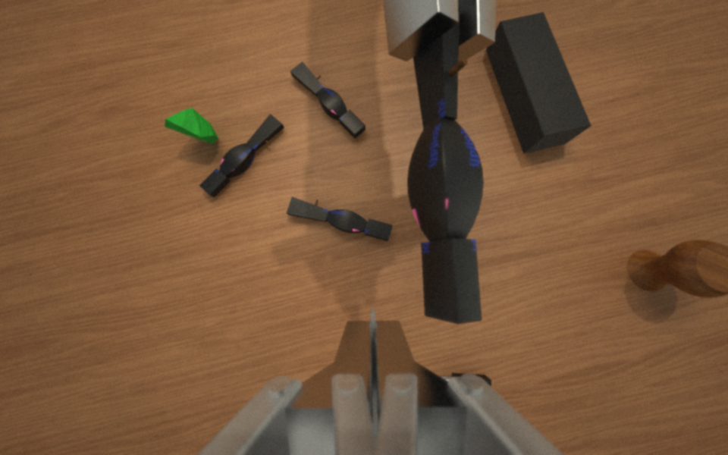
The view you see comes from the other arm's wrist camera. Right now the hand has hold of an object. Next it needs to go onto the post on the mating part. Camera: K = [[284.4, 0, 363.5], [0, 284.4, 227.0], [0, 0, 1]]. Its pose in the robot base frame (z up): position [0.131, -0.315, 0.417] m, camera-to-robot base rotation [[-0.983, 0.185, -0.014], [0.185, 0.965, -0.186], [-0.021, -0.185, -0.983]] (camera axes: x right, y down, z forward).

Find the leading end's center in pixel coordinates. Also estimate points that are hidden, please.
(451, 318)
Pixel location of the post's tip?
(372, 310)
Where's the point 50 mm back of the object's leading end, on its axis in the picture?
(440, 141)
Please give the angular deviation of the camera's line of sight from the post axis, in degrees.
75.6 deg
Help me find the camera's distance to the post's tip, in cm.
9.6 cm
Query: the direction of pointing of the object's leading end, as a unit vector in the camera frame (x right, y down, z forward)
[0.02, 0.99, -0.13]
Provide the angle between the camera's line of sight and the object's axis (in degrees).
80.0 deg
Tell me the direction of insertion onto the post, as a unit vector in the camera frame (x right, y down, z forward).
[0.02, 1.00, -0.03]
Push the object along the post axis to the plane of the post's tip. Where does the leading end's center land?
(451, 323)
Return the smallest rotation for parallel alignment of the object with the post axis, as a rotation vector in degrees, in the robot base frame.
[-6, 1, 0]
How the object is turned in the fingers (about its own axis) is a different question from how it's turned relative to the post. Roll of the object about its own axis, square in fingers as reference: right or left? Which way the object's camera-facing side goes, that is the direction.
Left
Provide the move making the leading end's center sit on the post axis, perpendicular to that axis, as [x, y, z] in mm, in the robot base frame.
[20.3, -5.8, -15.5]
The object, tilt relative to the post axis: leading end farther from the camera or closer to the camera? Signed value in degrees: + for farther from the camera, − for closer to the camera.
-5.7
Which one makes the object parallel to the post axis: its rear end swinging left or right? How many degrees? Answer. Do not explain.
Right, 0.9 deg
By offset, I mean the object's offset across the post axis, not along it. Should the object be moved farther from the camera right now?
Yes
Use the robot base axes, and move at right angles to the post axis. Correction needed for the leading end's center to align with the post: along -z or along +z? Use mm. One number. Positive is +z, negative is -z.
-15.5
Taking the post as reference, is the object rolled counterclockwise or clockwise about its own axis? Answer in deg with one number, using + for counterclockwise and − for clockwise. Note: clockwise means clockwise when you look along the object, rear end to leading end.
+26.8
